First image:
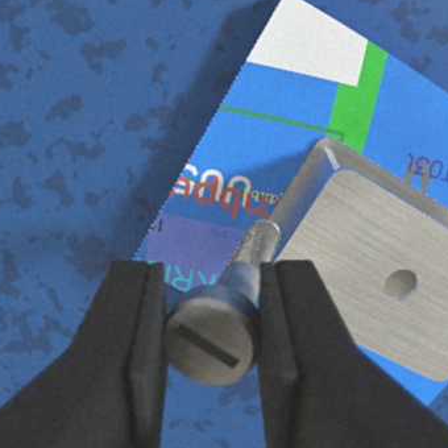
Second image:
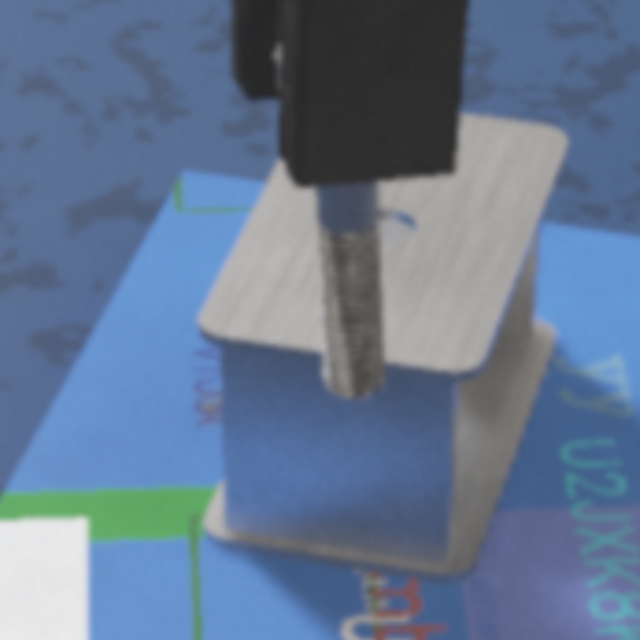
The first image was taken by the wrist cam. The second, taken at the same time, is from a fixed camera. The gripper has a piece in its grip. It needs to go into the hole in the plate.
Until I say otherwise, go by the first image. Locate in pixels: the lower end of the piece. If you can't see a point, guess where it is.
[264, 234]
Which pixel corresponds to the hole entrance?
[401, 285]
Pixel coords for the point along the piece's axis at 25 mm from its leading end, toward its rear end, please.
[245, 272]
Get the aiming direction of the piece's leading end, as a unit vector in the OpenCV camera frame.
[0.25, -0.19, 0.95]
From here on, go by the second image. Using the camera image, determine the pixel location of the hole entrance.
[384, 226]
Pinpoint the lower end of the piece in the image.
[354, 379]
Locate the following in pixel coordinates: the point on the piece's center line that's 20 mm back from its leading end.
[350, 266]
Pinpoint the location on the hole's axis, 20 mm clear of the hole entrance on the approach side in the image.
[386, 100]
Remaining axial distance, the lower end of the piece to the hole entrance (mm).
1 mm
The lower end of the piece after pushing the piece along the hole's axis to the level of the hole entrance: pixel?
[354, 384]
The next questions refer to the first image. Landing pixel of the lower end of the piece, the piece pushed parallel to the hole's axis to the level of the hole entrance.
[264, 233]
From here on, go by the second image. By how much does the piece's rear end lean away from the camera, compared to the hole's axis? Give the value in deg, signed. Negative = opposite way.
-10.1
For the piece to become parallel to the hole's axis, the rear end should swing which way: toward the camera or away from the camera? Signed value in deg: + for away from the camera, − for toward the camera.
10.1
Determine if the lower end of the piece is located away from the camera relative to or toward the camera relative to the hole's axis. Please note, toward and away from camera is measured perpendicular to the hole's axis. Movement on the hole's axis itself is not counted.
toward
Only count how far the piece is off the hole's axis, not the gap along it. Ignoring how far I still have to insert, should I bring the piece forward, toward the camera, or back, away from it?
I should bring it back.
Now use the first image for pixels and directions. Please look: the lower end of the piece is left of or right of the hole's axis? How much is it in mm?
29 mm left
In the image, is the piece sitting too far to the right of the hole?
No
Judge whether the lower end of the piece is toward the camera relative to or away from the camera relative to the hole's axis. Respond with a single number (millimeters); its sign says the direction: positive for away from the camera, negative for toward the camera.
-25
